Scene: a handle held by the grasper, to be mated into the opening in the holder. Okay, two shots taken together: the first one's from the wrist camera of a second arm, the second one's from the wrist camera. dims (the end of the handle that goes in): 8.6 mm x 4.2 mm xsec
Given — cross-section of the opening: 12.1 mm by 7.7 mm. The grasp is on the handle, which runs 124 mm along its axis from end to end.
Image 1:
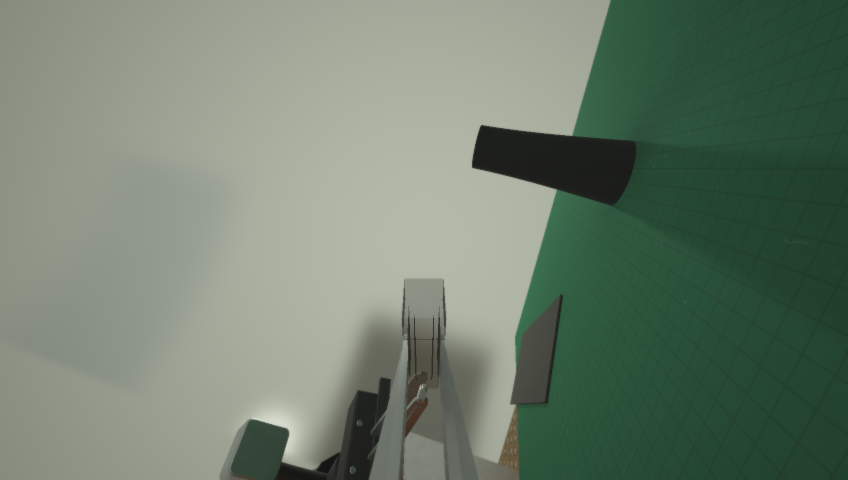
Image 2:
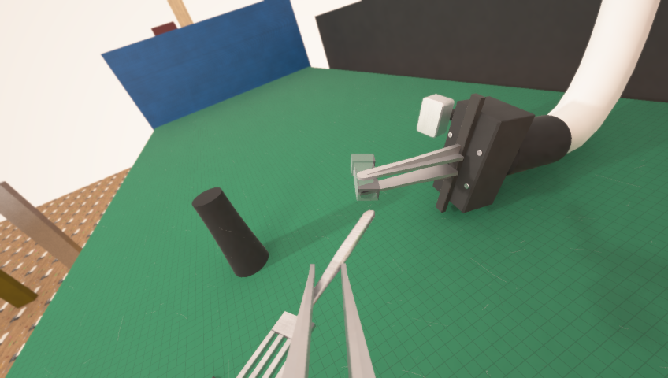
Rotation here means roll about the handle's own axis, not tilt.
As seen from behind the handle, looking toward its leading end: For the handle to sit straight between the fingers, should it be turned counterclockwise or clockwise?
clockwise
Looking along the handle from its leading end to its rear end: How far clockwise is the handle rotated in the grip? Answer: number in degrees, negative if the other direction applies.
17
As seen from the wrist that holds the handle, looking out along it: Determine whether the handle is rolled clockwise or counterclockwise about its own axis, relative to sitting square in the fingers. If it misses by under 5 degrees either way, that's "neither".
counterclockwise
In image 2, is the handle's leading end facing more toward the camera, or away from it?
away
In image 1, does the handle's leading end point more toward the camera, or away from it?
toward
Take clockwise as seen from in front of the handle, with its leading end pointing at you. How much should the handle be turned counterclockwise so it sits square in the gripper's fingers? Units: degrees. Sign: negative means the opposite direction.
17
